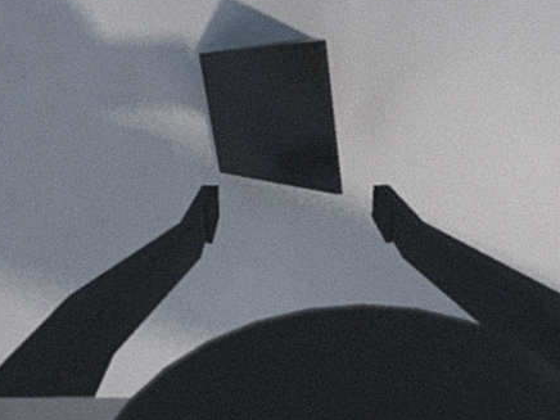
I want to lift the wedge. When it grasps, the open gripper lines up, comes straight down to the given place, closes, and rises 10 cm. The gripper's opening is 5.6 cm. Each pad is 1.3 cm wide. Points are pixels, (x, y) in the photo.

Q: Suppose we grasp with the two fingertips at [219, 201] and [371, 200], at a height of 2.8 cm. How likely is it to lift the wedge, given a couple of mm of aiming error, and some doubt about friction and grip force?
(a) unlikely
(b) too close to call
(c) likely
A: a
